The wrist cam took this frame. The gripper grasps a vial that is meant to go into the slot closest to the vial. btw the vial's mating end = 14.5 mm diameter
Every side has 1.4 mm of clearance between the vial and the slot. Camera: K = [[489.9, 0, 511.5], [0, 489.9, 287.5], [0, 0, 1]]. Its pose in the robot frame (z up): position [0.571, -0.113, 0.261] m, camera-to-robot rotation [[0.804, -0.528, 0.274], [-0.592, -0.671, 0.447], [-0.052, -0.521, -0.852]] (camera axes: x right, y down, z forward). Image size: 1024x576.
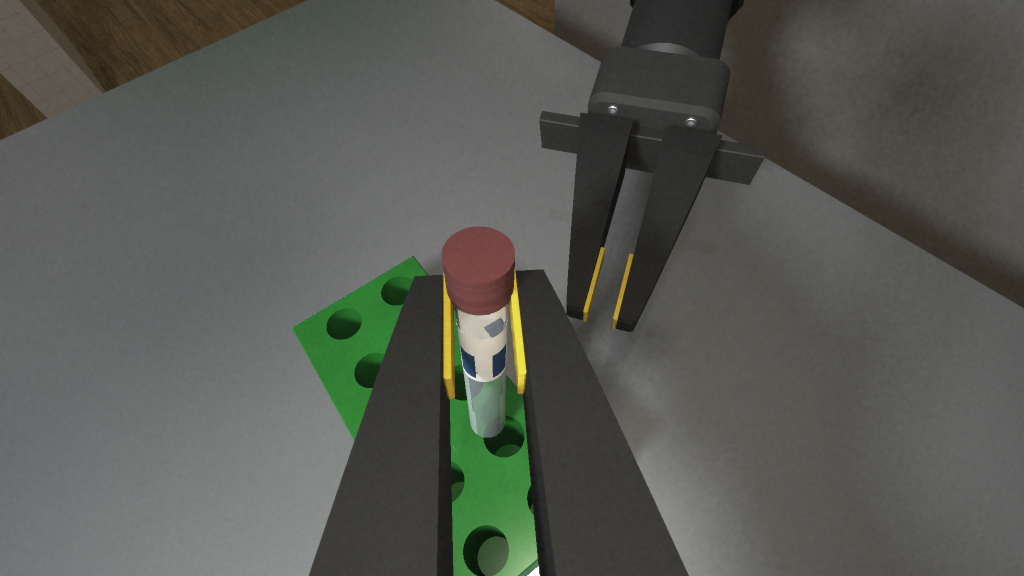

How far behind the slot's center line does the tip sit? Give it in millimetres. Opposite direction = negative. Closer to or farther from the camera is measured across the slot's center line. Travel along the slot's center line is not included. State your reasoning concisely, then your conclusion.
Tip at [487, 421], slot at [504, 436]
Gap along the axis ≈ 4.3 mm
Pushed straight in, it lands at [488, 424]
Its miss has a component of 16.1 px away from the viewer
Scale that way ≈ 2.35 px/mm
Offset = 16.1 / 2.35 = 6.9 mm
Answer: 6.9

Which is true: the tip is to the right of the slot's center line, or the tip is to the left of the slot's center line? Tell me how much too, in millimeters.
Left, 4.8 mm

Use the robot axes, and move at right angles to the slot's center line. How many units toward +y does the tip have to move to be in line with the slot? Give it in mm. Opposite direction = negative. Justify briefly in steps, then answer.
Move to the right ≈ 4.8 mm, along [0.94, -0.33, 0.00]
Move away from the viewer ≈ -6.8 mm, along [0.33, 0.94, 0.00]
y: 4.8 × -0.33 + -6.8 × 0.94 = -8.0 mm
Answer: -8.0

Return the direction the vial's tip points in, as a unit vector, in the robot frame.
[-0.10, -0.02, -0.99]

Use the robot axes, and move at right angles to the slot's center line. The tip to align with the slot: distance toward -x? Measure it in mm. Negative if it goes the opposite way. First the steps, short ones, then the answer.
Move to the right ≈ 4.8 mm, along [0.94, -0.33, 0.00]
Move away from the viewer ≈ -6.8 mm, along [0.33, 0.94, 0.00]
x: 4.8 × 0.94 + -6.8 × 0.33 = 2.3 mm
Answer: -2.3

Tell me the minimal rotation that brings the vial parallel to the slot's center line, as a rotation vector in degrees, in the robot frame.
[1, -6, 0]

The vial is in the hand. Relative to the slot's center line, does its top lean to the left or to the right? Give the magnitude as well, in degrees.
Right, 5°

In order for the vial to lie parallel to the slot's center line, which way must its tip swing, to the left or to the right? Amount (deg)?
Right, 5°

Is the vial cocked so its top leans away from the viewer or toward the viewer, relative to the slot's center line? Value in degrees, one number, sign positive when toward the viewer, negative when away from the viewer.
-3

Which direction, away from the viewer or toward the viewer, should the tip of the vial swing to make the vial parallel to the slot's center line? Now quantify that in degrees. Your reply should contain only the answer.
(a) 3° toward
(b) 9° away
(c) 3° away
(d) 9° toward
c

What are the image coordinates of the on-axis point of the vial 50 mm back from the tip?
[484, 367]

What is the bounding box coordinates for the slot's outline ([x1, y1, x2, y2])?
[483, 415, 524, 457]

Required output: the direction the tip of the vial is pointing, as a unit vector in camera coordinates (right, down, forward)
[-0.02, 0.58, 0.81]
